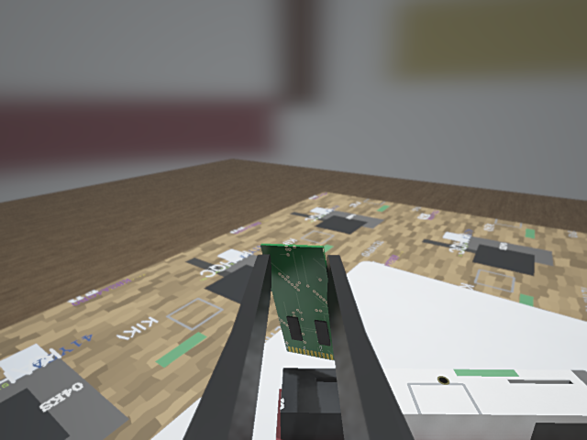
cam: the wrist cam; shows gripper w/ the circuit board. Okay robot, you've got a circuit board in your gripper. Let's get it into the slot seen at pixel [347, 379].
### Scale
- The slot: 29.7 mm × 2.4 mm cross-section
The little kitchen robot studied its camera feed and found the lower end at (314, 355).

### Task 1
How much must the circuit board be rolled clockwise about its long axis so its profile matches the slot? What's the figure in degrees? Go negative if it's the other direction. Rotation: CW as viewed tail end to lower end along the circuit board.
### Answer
-24
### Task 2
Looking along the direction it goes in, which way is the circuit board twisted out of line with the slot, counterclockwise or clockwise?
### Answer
It's twisted 24° clockwise out of line.
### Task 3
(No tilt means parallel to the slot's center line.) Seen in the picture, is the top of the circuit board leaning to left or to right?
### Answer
left
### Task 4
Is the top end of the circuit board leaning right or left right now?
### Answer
Left
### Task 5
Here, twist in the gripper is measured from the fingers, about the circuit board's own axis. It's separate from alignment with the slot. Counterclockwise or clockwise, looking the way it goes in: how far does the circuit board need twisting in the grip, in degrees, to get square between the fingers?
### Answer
counterclockwise, 23 degrees
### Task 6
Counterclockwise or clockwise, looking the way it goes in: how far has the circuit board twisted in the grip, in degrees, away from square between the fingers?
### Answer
clockwise, 23 degrees
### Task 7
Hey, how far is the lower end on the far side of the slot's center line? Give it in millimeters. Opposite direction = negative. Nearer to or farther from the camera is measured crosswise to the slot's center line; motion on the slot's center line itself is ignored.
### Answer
3
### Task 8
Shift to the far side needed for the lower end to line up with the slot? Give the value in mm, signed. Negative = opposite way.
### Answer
-3
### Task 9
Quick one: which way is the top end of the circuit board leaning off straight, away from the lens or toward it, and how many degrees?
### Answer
Toward the lens, 4°
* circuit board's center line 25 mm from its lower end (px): (305, 314)
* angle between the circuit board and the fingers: 87°
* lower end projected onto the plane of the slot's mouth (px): (313, 371)
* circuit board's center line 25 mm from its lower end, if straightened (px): (315, 311)
